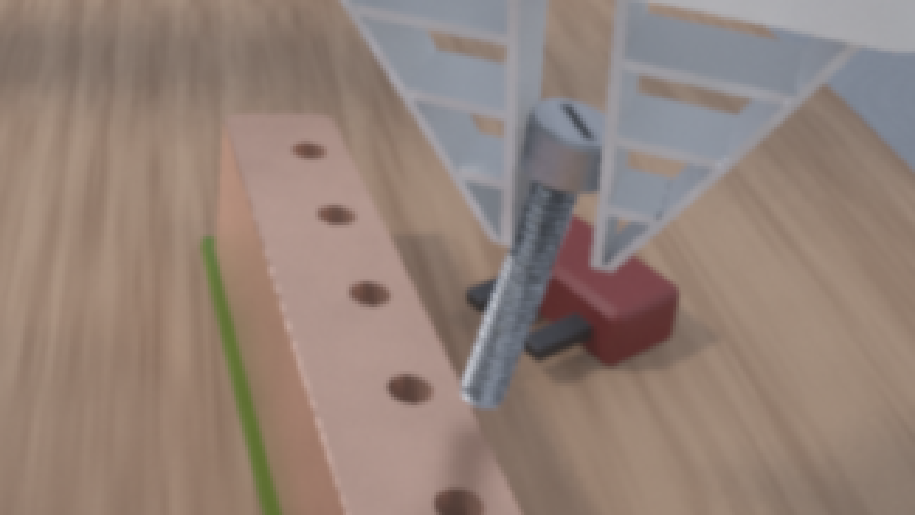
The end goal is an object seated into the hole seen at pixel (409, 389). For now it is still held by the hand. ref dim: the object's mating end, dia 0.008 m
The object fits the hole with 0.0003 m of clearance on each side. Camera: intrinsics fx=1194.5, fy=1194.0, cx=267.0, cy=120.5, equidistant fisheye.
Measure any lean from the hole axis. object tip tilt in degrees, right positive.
-5
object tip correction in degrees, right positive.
5
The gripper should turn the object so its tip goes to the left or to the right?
So the tip goes to the right.
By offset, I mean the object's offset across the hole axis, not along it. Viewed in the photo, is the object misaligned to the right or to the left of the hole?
Right
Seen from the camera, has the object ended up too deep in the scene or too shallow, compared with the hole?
Too shallow
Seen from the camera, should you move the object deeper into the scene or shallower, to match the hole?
Deeper
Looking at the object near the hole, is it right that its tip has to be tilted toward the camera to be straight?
Yes
